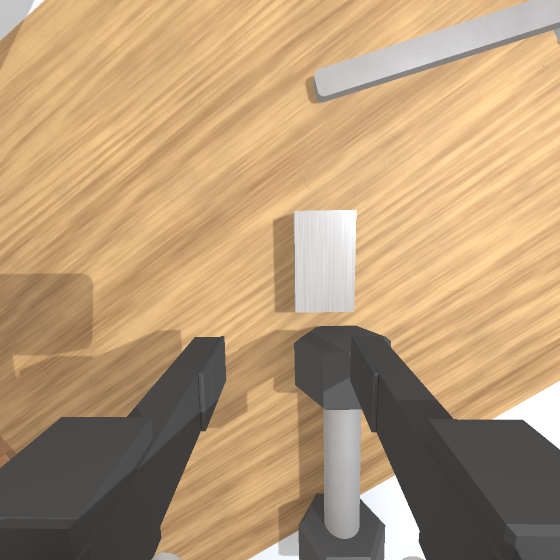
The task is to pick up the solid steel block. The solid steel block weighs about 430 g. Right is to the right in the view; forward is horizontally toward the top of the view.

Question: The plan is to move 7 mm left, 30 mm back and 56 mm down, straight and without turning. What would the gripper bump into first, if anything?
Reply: The dumbbell
